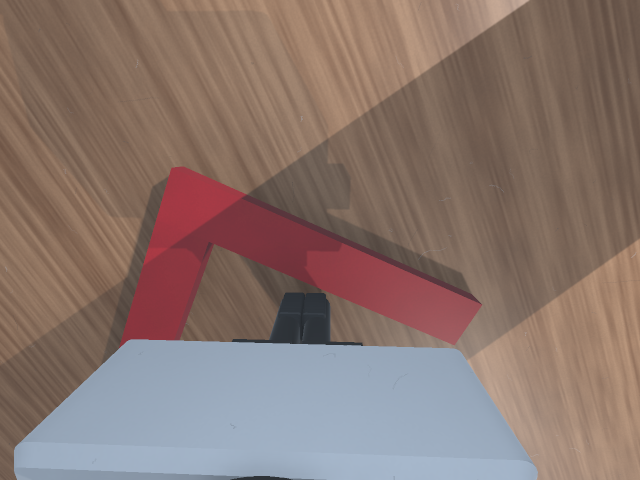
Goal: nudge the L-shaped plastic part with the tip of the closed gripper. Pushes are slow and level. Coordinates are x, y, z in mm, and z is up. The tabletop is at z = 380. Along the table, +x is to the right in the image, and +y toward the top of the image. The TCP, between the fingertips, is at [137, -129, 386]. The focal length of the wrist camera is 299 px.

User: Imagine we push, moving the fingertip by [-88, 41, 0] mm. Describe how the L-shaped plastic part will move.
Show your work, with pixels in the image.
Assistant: The push goes from [305, 311] to [106, 225].
In the image, it goes mostly left.
The center of mass is at [249, 287].
The push's line passes through the center of mass.
Pushing left, through the center of mass, slides it with almost no turn.
Answer: It slides along with almost no turn.
